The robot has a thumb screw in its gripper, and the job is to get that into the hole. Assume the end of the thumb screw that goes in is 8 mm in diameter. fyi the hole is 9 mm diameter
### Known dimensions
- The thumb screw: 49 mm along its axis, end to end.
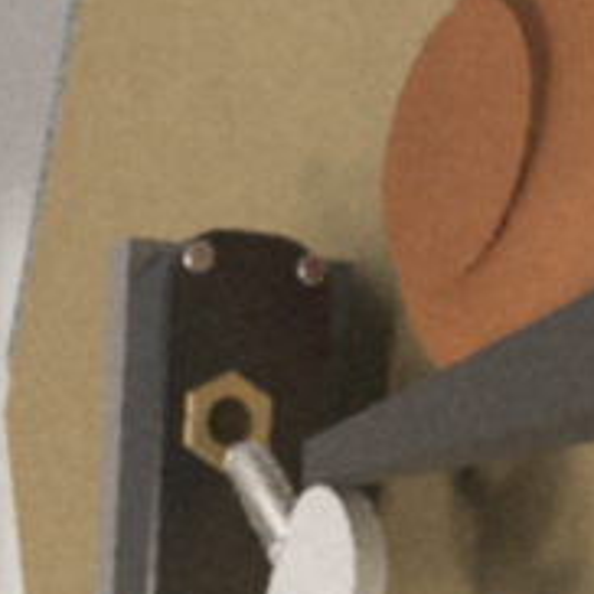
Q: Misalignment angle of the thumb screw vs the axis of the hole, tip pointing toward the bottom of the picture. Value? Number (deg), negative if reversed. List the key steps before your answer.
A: Tip at [247, 459]
30 mm back along its center line: [304, 568]
If it were straight, that would be at [323, 473]
The difference has a component of 98.6 px toward the bottom of the picture
At about 6.94 px/mm, that's 98.6 / 6.94 = 14.2 mm
Its tail end leans asin(14.2 / 30) = 28° that way, so its tip points toward the top of the picture
So: -28
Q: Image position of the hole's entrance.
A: [230, 421]
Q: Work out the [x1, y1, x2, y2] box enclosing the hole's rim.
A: [206, 395, 254, 447]
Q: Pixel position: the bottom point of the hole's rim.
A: [226, 447]
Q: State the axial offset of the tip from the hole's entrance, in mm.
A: 9.5
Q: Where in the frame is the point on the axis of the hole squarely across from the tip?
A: [250, 423]
